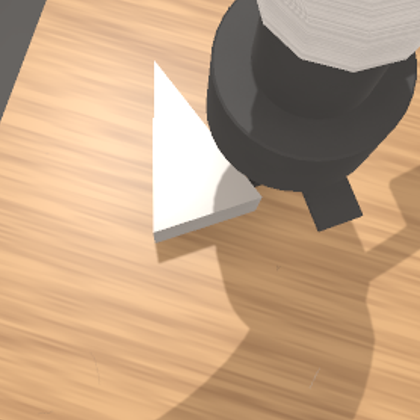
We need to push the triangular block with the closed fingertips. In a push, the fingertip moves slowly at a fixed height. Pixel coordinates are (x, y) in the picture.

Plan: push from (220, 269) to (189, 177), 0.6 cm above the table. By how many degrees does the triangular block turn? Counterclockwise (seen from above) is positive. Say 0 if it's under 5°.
0
